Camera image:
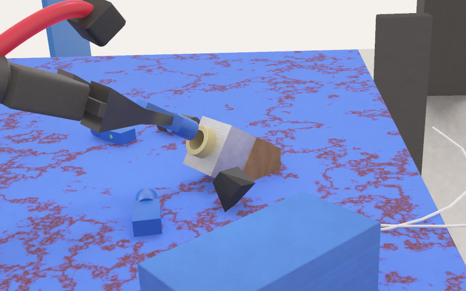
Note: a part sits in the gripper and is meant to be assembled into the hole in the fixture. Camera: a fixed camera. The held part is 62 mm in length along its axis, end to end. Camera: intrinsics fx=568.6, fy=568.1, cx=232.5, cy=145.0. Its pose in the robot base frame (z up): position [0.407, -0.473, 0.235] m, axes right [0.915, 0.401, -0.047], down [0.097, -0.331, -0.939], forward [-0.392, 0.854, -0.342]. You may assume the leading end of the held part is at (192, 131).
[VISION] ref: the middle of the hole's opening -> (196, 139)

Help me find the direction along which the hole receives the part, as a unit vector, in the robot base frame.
[0.37, 0.75, -0.55]
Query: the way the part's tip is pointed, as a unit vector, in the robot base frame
[0.50, 0.68, -0.54]
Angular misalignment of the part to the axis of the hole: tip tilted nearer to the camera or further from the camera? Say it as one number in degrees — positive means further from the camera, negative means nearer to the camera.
-8
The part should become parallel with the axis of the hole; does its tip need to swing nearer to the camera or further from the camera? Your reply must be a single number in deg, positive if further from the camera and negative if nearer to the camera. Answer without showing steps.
8
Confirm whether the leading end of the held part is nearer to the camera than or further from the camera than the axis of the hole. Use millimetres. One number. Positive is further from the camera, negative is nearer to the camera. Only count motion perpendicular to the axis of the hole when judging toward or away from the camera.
4.6
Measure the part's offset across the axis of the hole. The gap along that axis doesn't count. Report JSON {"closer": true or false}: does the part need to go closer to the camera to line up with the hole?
{"closer": true}
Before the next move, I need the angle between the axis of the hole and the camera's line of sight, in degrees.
51
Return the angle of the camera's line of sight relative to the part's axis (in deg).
60
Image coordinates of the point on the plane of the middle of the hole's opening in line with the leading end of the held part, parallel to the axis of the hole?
(196, 132)
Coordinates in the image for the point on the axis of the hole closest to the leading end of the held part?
(192, 138)
